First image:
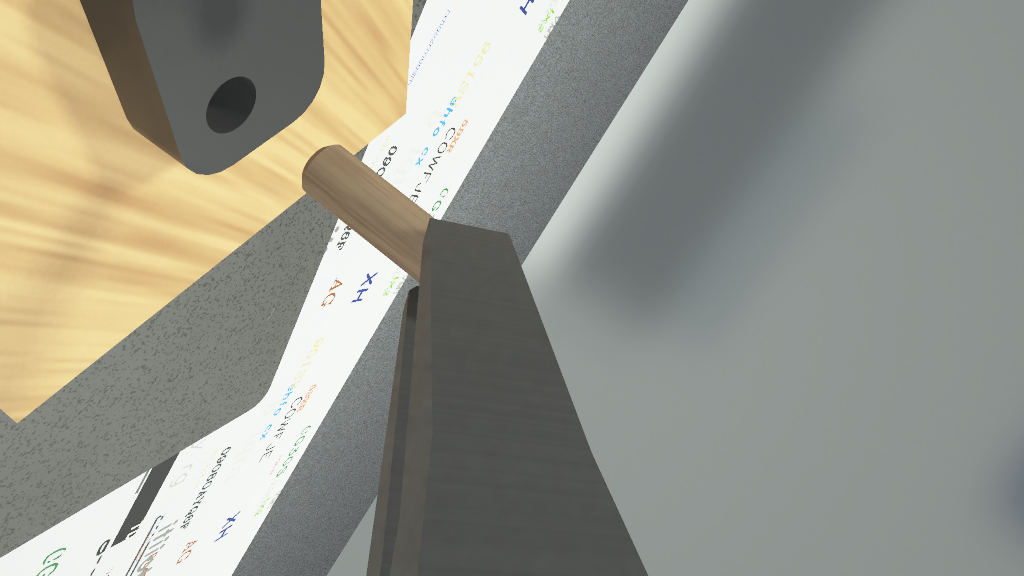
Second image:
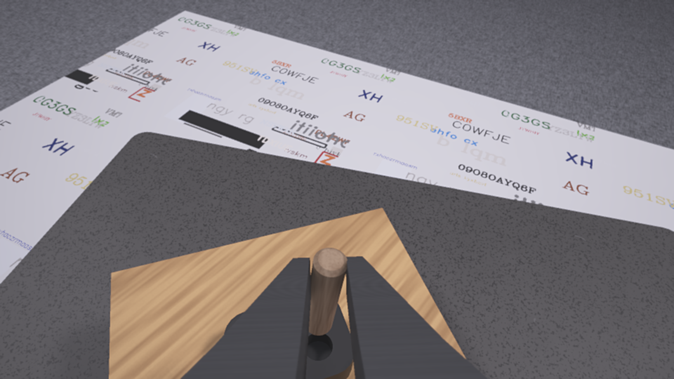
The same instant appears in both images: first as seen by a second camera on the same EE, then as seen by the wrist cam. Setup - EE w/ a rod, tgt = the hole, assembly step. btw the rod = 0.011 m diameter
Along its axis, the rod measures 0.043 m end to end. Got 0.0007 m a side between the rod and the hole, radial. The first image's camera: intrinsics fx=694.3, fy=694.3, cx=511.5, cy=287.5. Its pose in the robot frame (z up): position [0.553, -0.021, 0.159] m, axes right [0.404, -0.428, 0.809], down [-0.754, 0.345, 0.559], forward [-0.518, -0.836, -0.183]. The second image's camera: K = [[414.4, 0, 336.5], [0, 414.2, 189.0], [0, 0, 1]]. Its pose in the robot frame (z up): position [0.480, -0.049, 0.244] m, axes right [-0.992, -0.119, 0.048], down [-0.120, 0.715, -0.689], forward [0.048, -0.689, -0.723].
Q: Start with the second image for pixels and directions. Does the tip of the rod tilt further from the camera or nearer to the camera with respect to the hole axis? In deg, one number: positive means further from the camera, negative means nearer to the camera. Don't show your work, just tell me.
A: -0.4
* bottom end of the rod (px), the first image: (317, 164)
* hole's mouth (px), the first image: (231, 105)
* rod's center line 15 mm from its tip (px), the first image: (378, 212)
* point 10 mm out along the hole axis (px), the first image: (270, 132)
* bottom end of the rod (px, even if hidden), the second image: (317, 323)
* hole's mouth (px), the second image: (318, 346)
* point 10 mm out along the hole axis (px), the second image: (318, 336)
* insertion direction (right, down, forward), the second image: [-0.05, 0.69, 0.72]
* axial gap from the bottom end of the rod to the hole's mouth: 22 mm
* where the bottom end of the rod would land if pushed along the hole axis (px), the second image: (317, 347)
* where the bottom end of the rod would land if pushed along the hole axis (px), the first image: (230, 103)
